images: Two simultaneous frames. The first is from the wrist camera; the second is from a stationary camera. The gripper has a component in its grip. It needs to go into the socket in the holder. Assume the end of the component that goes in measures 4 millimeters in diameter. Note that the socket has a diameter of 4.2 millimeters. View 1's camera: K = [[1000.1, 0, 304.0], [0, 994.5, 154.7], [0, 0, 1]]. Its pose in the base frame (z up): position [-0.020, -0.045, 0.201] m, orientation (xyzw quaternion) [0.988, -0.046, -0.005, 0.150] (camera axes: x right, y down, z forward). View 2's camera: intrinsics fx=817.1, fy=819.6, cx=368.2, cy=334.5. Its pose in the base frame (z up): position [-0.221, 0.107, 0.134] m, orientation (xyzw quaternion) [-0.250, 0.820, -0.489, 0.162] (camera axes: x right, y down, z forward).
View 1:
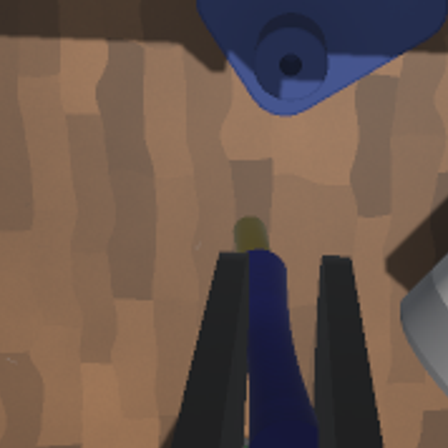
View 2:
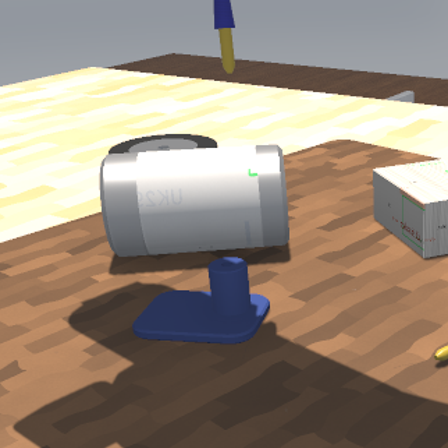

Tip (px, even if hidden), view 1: (248, 222)
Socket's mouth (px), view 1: (290, 65)
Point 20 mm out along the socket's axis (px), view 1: (289, 90)
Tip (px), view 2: (229, 73)
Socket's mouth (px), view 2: (227, 264)
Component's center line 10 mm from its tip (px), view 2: (226, 40)
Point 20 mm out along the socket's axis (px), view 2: (221, 210)
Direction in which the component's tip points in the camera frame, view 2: [0.06, 0.94, 0.33]
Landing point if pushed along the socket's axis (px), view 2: (248, 262)
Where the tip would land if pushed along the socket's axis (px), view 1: (265, 95)

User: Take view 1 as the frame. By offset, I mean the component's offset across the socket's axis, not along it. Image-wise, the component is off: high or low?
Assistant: Low

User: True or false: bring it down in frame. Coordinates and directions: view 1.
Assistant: False

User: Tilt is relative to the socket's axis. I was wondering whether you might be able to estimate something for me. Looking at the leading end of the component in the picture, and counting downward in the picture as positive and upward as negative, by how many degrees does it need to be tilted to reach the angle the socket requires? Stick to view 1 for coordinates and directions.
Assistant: +5°

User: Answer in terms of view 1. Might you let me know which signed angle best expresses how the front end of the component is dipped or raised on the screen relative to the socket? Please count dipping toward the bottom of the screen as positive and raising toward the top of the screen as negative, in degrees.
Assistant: -5°

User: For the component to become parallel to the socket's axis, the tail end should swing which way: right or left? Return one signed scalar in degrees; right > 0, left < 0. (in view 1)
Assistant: -7

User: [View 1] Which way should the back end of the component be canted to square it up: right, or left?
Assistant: It should be canted left.

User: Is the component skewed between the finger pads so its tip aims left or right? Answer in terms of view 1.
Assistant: Left
